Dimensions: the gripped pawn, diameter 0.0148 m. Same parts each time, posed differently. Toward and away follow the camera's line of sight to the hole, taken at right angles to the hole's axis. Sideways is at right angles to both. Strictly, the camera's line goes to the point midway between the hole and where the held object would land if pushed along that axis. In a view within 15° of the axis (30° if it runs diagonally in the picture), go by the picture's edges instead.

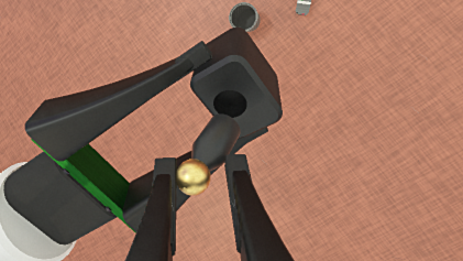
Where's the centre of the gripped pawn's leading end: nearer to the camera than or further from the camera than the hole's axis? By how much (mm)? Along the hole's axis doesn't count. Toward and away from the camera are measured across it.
further, 3.1 mm

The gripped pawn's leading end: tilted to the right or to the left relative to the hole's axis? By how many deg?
right, 18 degrees

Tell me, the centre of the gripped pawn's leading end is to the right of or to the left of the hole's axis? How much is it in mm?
left, 1.4 mm
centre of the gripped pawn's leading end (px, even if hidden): (225, 127)
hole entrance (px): (230, 104)
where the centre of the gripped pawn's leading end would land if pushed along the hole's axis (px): (226, 109)

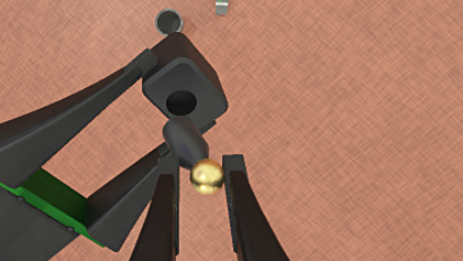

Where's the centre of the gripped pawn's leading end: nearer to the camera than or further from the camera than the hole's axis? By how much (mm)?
nearer, 2.0 mm

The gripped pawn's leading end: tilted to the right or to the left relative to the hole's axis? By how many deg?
left, 16 degrees

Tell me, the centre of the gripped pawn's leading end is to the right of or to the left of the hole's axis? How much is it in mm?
left, 3.9 mm
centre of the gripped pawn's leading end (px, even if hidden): (177, 129)
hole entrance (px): (181, 103)
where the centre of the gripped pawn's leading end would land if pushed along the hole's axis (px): (173, 101)

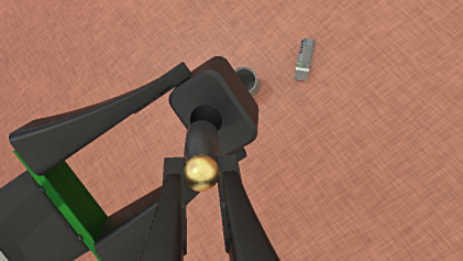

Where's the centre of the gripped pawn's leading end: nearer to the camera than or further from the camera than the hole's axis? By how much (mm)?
further, 2.5 mm

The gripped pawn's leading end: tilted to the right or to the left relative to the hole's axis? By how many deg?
left, 9 degrees
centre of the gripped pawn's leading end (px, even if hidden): (201, 134)
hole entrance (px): (205, 120)
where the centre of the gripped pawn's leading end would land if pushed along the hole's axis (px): (205, 125)

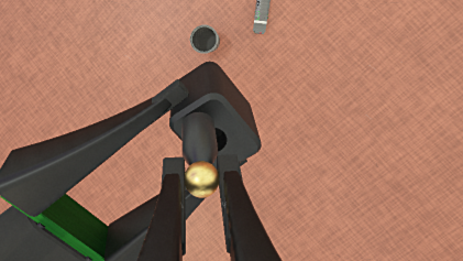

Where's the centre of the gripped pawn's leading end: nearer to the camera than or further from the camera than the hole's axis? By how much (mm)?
nearer, 12.2 mm

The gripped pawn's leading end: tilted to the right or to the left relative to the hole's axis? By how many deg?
left, 1 degree

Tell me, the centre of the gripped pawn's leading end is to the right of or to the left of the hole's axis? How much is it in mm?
left, 5.3 mm
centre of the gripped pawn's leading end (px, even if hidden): (198, 124)
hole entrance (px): (210, 140)
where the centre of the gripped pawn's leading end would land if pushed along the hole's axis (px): (198, 120)

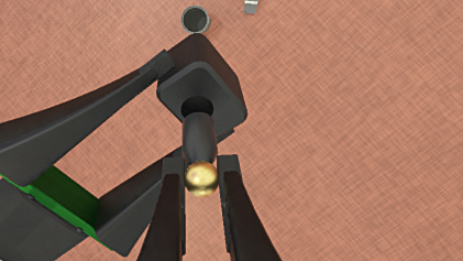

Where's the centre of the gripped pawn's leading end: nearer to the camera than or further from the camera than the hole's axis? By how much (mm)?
0.0 mm

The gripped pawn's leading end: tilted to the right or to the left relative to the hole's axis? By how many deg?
0 degrees

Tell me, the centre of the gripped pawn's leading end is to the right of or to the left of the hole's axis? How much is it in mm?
0.0 mm
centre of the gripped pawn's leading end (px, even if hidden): (198, 124)
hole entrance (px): (197, 109)
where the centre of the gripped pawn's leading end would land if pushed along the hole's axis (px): (197, 109)

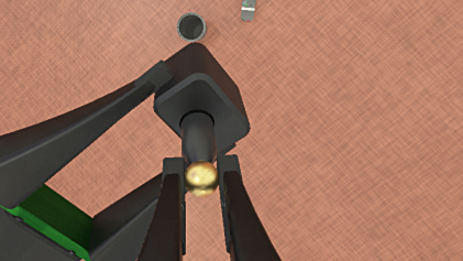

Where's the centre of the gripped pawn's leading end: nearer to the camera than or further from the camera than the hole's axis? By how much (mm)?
further, 0.7 mm

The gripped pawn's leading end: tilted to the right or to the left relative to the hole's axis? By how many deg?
0 degrees
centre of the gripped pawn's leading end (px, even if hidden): (197, 125)
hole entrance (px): (197, 123)
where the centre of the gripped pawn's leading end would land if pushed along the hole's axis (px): (197, 125)

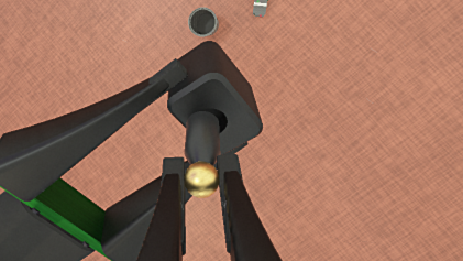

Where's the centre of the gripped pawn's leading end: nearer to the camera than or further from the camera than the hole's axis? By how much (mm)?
nearer, 1.2 mm

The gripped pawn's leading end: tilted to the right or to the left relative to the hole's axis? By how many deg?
right, 3 degrees

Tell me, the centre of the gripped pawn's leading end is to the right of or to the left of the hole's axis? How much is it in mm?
left, 3.4 mm
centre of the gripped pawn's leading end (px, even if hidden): (202, 123)
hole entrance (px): (210, 122)
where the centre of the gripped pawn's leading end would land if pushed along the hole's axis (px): (202, 121)

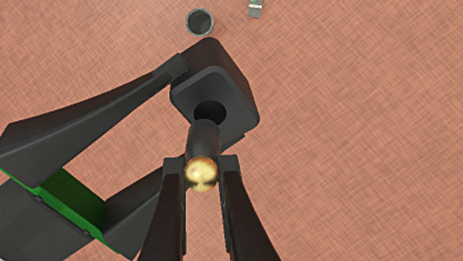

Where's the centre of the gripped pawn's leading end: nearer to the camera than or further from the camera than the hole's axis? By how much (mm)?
further, 2.7 mm

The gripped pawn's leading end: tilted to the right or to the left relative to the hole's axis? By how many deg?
right, 4 degrees

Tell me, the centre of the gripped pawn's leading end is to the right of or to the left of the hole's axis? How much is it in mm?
left, 3.8 mm
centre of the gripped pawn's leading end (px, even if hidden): (204, 132)
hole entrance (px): (210, 114)
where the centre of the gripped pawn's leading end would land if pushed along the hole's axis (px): (202, 119)
